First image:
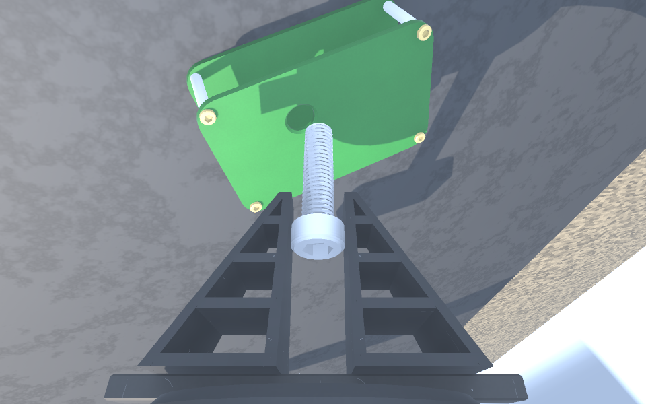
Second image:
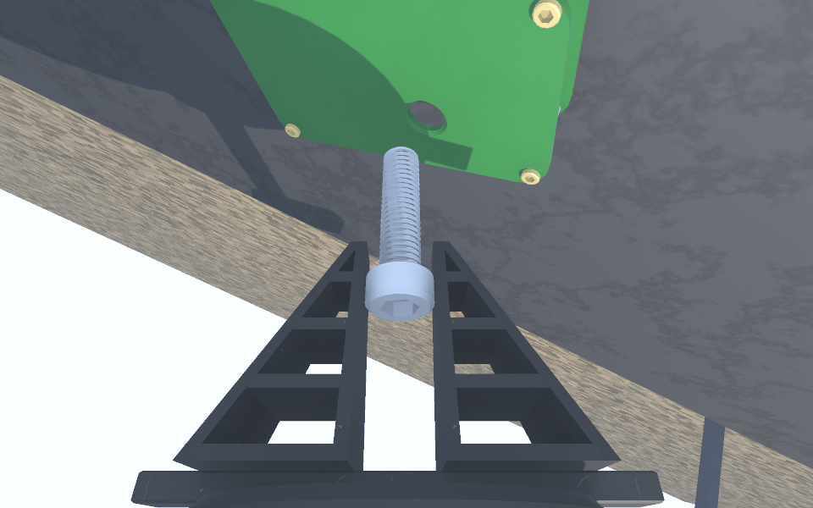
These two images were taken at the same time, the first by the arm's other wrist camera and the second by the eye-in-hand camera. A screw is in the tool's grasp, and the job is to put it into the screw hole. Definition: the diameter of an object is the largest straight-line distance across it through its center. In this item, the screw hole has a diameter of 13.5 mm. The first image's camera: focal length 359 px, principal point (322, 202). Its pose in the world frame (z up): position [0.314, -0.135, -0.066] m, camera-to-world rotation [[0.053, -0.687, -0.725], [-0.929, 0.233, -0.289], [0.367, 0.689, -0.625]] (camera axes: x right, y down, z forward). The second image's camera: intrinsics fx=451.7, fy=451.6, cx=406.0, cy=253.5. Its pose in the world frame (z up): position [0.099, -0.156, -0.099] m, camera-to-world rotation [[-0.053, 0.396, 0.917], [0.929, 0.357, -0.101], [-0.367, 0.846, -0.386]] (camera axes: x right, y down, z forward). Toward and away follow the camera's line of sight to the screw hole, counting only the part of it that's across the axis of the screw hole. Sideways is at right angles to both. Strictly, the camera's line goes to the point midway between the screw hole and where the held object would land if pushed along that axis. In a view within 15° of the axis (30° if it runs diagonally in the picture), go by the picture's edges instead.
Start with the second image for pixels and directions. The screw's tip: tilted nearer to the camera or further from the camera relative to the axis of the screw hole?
Further
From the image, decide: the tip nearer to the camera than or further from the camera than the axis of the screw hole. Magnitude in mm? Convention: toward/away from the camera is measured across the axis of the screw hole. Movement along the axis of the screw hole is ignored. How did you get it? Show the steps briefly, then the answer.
The second image: tip at (401, 158), screw hole at (424, 118)
The first image: tip at (318, 132), screw hole at (301, 119)
Let g be the gap along the axis, d the offset away from the second image's camera, and s the offset to the right in the second image
s ≈ -1.3 mm
In the second image it looks 14.8 mm out along the axis: 0.78 g + 0.63 d = 14.8
In the first image it looks 8.2 mm out along the axis: 0.62 g - 0.61 d - 0.49 s = 8.2
Solving: g = 15.9 mm, d = 3.8 mm
So: 3.8 mm further
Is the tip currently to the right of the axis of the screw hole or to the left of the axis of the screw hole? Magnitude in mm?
1.3 mm left
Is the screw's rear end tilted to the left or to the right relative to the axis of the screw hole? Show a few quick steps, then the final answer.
Tip at (401, 158)
50 mm back along its center line: (399, 292)
If it were straight, that would be at (336, 291)
The difference has a component of 55.2 px to the right
At about 3.58 px/mm, that's 55.2 / 3.58 = 15.4 mm
Its rear end leans asin(15.4 / 50) = 18° that way, so its tip points to the left
So: Right
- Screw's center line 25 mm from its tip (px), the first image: (318, 179)
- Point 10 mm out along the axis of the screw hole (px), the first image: (309, 131)
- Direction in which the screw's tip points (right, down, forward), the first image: [0.00, -0.83, 0.55]
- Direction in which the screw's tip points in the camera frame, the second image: [0.00, -0.83, 0.55]
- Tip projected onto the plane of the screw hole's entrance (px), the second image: (418, 123)
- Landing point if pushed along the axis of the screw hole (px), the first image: (306, 112)
